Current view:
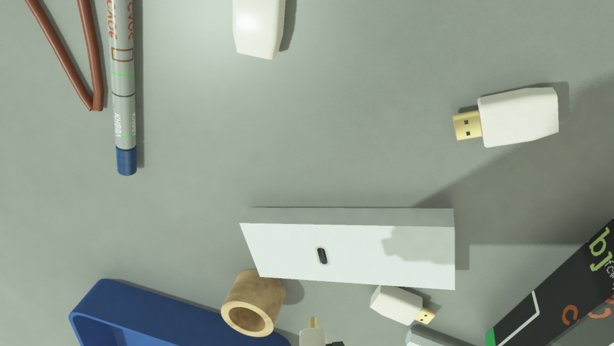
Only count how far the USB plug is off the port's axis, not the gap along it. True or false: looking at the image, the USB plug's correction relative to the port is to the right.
False
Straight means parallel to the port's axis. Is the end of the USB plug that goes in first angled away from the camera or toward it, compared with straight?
away
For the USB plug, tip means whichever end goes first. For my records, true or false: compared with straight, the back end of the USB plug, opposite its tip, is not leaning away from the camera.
True
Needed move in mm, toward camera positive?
-5.8 mm
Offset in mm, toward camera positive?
5.8 mm
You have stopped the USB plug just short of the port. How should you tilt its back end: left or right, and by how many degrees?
Left, 12°
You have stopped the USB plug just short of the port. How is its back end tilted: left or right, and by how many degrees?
Right, 12°
